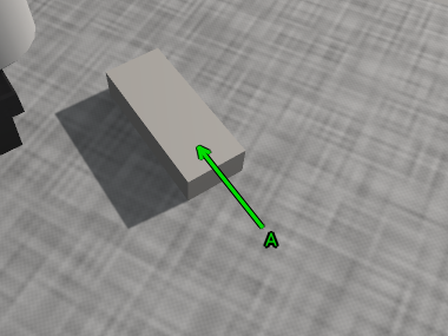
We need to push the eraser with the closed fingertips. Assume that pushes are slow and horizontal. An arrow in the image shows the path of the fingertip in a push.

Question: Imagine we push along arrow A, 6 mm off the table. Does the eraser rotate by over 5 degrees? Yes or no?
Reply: No
